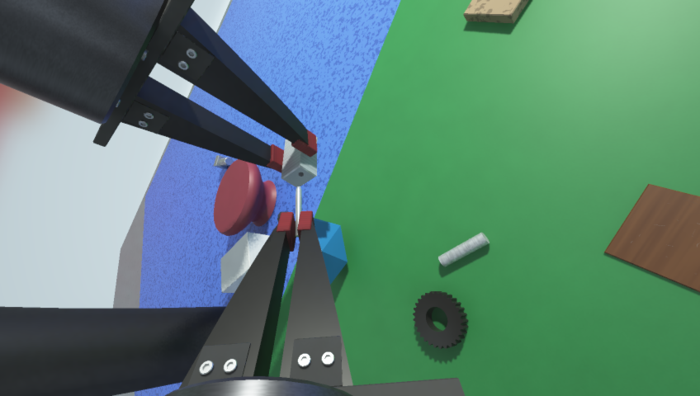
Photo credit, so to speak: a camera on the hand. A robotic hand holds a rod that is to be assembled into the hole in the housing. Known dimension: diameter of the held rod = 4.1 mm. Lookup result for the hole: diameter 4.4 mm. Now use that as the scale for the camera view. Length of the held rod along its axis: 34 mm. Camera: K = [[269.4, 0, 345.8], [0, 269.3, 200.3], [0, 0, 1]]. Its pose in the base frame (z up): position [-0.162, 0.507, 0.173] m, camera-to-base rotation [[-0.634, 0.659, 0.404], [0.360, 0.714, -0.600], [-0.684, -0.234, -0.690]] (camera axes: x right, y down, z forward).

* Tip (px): (298, 187)
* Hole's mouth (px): (301, 174)
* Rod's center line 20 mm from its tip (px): (298, 214)
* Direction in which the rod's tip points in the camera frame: [-0.07, -0.91, 0.41]
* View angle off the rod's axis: 63°
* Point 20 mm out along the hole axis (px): (299, 197)
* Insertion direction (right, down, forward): [-0.06, -0.81, 0.58]
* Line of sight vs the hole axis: 49°
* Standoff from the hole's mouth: 10.9 mm
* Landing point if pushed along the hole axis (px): (299, 175)
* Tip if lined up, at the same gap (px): (300, 186)
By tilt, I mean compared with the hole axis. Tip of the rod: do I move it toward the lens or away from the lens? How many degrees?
Away from the lens, 11°
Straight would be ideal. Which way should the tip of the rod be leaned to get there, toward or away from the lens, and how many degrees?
Away from the lens, 11°
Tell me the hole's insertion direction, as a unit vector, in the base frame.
[-0.26, -0.95, -0.17]
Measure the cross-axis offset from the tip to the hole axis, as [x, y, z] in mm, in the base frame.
[-1.3, 0.4, -0.3]
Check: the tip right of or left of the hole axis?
Left
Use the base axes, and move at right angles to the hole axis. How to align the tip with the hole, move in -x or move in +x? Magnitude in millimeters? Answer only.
-x, 1.3 mm
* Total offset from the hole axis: 1.4 mm
